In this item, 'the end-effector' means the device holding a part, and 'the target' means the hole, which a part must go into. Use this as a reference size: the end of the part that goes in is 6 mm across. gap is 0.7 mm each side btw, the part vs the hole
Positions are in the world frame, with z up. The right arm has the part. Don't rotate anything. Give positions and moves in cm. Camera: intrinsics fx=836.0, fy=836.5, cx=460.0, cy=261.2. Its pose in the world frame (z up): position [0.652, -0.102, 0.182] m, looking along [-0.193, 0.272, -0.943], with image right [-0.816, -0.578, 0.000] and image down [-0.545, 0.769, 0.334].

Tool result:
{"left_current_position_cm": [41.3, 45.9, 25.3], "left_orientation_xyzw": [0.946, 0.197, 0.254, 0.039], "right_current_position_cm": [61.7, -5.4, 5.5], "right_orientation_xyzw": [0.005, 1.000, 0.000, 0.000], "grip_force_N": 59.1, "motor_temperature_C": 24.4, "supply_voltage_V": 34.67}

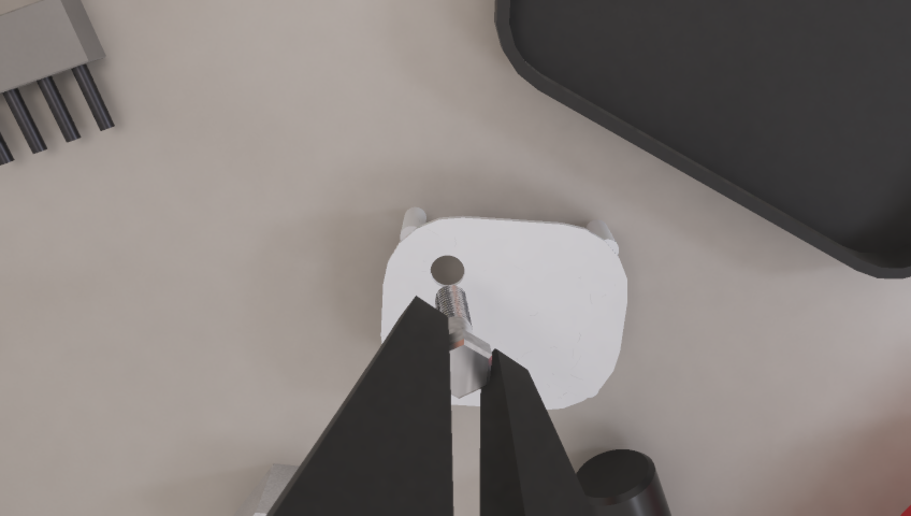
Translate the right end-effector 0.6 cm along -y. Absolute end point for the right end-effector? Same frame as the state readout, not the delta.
[61.7, -6.0, 5.5]
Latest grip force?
59.1 N
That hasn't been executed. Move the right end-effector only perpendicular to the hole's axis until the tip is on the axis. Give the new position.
[61.6, -5.2, 5.5]
